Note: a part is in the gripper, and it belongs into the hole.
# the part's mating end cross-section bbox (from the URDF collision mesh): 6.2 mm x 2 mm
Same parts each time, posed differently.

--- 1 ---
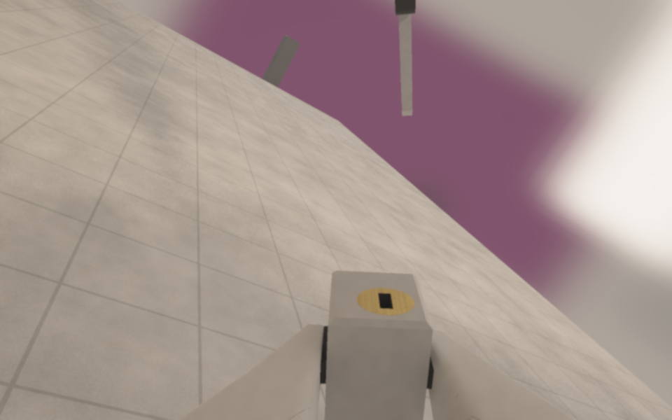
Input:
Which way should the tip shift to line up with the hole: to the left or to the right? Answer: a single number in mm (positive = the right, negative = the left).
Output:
-1.4
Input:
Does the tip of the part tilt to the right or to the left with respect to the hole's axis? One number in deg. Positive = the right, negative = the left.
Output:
5
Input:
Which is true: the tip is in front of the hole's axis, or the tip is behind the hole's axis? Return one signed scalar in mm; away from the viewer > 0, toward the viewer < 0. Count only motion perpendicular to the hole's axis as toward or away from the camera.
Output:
5.9
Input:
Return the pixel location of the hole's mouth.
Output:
[385, 300]
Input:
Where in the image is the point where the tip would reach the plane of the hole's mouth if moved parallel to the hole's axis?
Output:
[393, 289]
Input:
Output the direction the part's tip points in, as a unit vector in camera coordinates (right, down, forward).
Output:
[0.13, 0.63, 0.77]

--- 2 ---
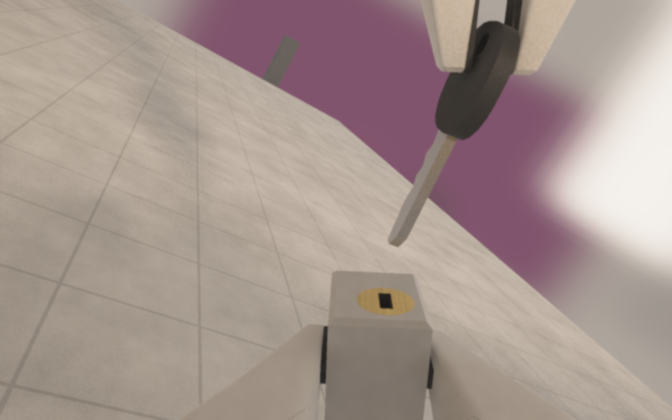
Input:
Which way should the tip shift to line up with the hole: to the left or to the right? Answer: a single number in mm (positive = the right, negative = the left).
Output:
-0.6
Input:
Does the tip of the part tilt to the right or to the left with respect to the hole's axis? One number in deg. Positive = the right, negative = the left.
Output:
-21
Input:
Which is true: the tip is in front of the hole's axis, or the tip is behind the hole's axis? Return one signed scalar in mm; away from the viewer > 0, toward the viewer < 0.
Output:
-4.5
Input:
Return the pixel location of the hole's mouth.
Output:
[385, 300]
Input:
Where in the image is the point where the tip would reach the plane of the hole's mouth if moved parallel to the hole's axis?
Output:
[387, 311]
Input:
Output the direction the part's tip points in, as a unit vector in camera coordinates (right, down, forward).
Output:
[-0.38, 0.87, 0.32]

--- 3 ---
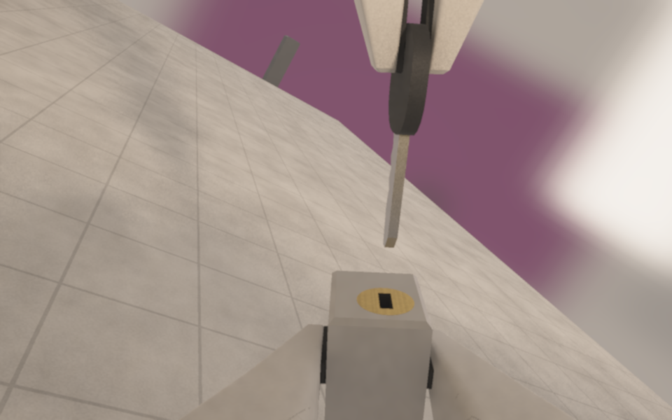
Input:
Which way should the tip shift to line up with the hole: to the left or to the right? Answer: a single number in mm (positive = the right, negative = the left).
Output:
0.2
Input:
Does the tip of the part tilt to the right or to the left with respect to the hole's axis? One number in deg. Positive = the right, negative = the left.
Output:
-2
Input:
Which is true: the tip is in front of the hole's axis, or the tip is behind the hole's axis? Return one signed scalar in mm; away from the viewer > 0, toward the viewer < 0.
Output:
1.3
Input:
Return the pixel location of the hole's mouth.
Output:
[385, 300]
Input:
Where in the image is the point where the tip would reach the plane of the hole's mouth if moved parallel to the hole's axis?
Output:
[384, 298]
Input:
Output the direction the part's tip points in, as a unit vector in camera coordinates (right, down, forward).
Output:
[-0.07, 0.95, 0.30]

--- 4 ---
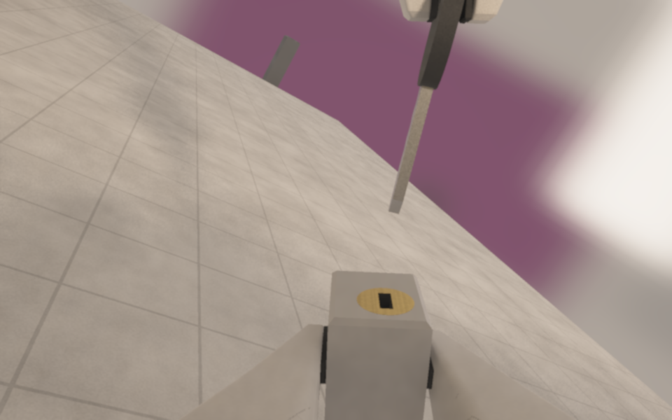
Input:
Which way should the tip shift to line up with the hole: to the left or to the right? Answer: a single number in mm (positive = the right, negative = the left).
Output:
-0.3
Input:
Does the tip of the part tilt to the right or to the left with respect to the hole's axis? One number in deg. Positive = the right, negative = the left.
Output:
-10
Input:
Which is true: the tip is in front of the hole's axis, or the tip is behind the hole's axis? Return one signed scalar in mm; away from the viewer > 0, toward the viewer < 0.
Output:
-5.0
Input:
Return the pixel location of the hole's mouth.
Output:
[385, 300]
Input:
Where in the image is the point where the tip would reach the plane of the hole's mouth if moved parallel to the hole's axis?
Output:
[386, 312]
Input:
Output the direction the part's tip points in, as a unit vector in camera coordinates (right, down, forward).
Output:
[-0.22, 0.94, 0.27]

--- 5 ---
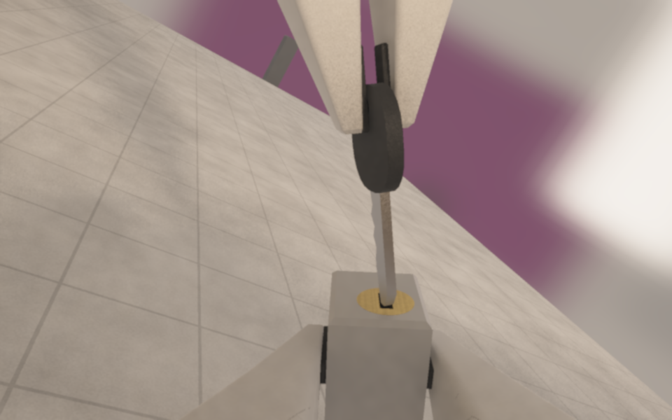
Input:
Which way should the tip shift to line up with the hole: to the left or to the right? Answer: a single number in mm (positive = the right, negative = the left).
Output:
-0.4
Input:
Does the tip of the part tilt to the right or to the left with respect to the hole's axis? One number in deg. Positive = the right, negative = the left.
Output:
8
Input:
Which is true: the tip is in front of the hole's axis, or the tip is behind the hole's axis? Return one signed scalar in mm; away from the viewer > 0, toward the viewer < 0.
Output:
-4.4
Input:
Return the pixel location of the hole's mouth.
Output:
[385, 300]
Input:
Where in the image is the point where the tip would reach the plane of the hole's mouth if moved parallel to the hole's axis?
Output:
[386, 311]
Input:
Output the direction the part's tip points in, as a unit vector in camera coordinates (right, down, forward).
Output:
[0.09, 0.97, 0.23]

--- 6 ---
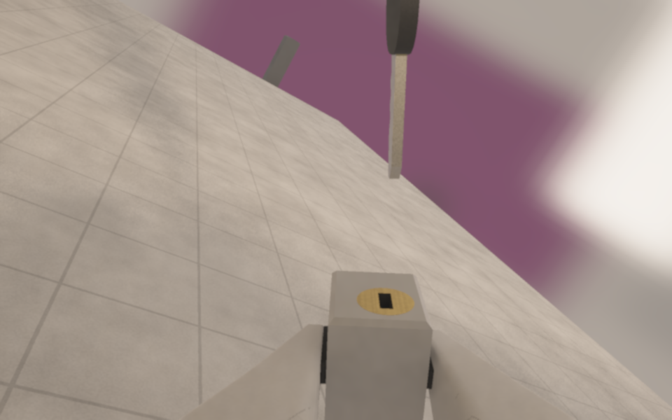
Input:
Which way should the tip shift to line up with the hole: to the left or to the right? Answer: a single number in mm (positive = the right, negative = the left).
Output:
0.2
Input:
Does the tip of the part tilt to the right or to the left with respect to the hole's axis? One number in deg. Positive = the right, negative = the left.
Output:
2
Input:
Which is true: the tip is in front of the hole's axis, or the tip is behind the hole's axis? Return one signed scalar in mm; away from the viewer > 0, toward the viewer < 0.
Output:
1.3
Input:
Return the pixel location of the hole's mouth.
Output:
[385, 300]
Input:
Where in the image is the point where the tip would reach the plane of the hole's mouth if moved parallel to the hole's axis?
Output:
[384, 298]
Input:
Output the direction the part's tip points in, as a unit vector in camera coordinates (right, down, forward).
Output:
[0.00, 0.94, 0.35]

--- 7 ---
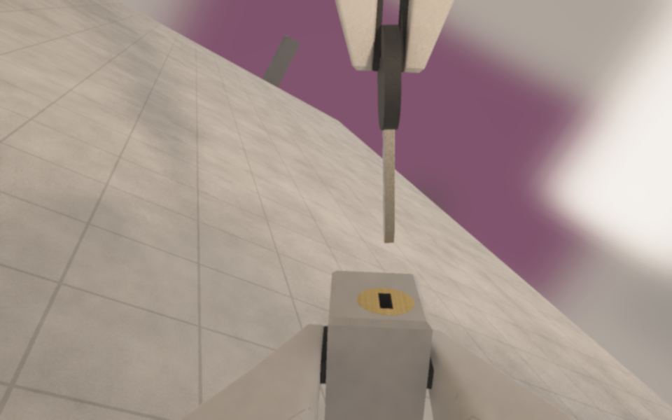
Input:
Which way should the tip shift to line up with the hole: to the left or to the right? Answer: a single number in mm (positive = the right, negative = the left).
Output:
0.2
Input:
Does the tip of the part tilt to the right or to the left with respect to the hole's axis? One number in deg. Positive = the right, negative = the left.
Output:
4
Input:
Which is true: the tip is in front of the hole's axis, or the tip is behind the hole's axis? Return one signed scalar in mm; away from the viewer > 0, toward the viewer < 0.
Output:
3.4
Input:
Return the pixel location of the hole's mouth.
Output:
[385, 300]
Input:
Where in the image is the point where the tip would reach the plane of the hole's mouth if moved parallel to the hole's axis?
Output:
[384, 293]
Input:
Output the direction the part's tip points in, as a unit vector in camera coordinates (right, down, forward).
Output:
[0.02, 0.98, 0.19]

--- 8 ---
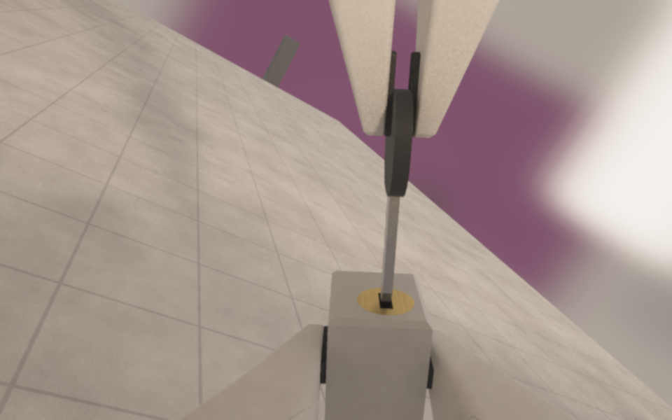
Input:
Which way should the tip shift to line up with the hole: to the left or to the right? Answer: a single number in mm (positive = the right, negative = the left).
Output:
0.0
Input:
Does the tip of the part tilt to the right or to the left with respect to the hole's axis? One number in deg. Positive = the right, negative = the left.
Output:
0
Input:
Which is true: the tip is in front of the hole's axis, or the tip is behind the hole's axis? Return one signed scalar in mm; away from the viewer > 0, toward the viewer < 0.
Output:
0.0
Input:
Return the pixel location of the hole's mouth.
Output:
[385, 300]
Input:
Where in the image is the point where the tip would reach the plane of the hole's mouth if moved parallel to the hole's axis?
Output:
[385, 300]
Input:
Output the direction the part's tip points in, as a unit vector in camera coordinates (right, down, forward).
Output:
[-0.04, 0.95, 0.30]
